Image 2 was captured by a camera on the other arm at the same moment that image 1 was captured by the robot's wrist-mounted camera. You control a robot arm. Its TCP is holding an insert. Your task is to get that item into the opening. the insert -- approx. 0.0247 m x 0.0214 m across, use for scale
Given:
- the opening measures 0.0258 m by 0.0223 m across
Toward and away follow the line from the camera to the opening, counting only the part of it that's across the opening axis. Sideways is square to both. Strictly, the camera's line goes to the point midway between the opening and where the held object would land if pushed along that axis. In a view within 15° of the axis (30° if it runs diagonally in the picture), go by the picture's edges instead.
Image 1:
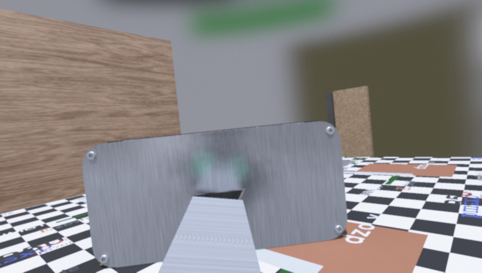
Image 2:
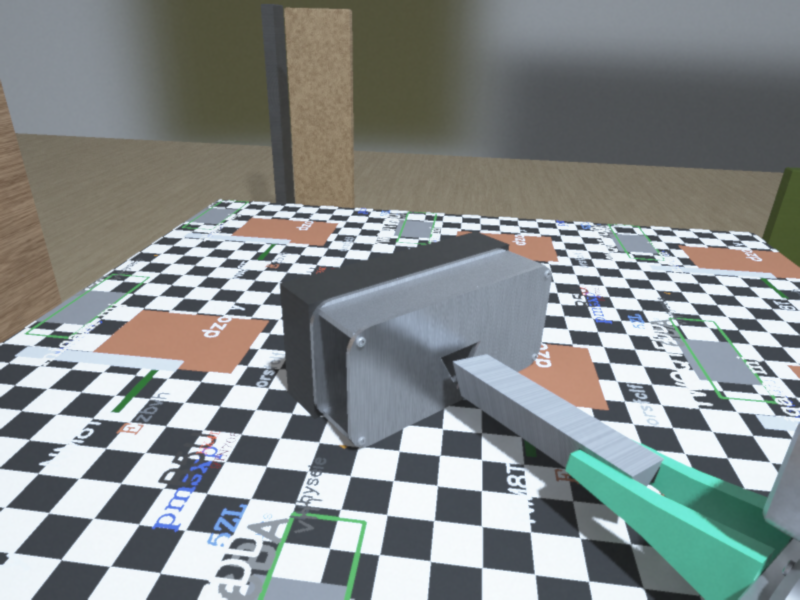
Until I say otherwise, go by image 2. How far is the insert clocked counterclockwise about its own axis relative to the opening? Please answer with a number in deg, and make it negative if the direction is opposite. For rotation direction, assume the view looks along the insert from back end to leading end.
-11
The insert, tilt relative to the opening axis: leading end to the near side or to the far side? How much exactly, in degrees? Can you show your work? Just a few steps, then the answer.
Leading end at (467, 370)
50 mm back along its center line: (548, 422)
If it were straight, that would be at (548, 422)
The difference has a component of 0.0 px to the near side
At about 1.04 px/mm, that's 0.0 / 1.04 = 0.0 mm
Its back end leans asin(0.0 / 50) = 0° that way
Answer: 0°
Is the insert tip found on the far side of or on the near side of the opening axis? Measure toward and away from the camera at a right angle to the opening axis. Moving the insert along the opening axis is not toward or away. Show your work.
Image 2: leading end at (467, 370), opening at (459, 362)
Image 1: leading end at (216, 212), opening at (219, 207)
Let g be the gap along the axis, d the offset away from image 2's camera, and s the offset downward in image 2
s ≈ 1.2 mm
In image 2 it looks 5.1 mm out along the axis: 0.81 g + 0.58 d = 5.1
In image 1 it looks -1.4 mm across the axis (right is positive): 0.85 d - 0.53 s = -1.4
Solving: g = 6.9 mm, d = -0.9 mm
Answer: Near side
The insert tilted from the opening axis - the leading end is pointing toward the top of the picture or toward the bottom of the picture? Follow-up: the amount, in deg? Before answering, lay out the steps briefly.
Leading end at (467, 370)
50 mm back along its center line: (548, 422)
If it were straight, that would be at (548, 422)
The difference has a component of 0.0 px toward the bottom of the picture
At about 2.3 px/mm, that's 0.0 / 2.3 = 0.0 mm
Its back end leans asin(0.0 / 50) = 0° that way
Answer: 0°
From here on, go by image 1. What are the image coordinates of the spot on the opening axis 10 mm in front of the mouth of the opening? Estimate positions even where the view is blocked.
(219, 213)
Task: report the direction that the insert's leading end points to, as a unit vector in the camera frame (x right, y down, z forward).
[-0.06, -0.03, 1.00]
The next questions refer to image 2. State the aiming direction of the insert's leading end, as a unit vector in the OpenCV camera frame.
[-0.62, -0.36, 0.69]
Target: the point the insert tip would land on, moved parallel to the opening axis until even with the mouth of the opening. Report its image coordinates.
(457, 364)
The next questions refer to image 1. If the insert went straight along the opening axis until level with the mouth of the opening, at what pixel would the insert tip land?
(217, 208)
